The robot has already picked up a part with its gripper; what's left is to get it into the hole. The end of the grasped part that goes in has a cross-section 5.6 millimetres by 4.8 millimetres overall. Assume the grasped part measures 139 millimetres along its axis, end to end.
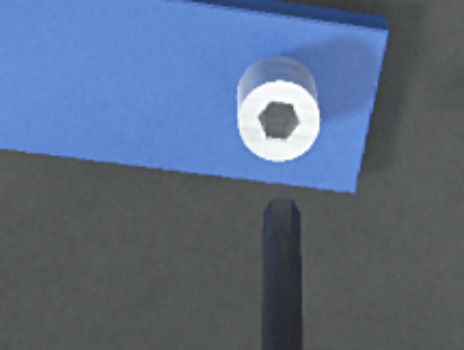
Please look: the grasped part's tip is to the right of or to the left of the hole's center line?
left
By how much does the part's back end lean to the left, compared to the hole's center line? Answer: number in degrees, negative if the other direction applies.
3
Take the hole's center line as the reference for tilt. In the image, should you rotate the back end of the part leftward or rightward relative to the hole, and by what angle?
Rightward, 3°
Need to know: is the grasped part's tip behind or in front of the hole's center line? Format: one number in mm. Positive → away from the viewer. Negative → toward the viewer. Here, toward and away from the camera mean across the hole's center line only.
8.9
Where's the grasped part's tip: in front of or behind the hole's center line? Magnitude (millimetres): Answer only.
behind, 8.9 mm
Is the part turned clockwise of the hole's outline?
No.
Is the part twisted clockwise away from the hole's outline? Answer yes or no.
No
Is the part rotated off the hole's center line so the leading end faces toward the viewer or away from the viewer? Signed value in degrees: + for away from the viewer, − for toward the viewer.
1
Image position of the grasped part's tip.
[281, 212]
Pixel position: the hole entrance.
[279, 122]
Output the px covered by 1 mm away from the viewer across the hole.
6.7
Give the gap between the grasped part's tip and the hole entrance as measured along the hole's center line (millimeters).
8.9 mm
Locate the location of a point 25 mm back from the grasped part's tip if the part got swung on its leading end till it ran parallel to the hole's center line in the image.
[290, 313]
